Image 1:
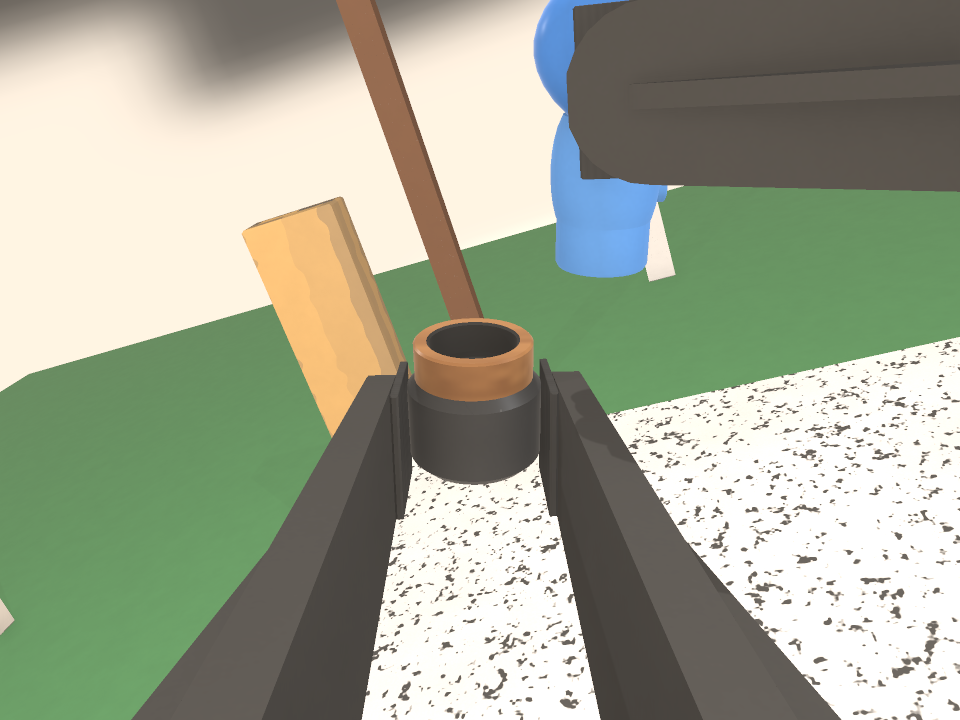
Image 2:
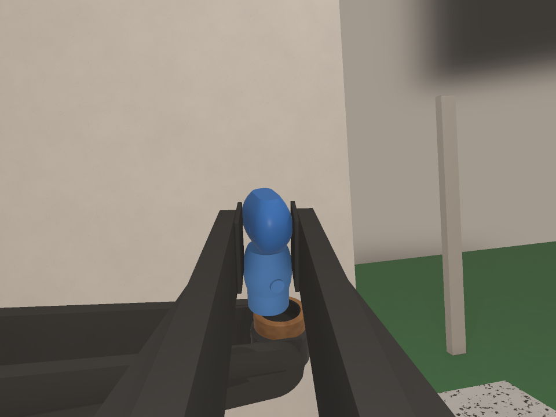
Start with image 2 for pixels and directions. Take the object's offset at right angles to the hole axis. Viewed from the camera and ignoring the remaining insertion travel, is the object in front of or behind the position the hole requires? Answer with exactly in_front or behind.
in_front

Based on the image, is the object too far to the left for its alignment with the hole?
Yes
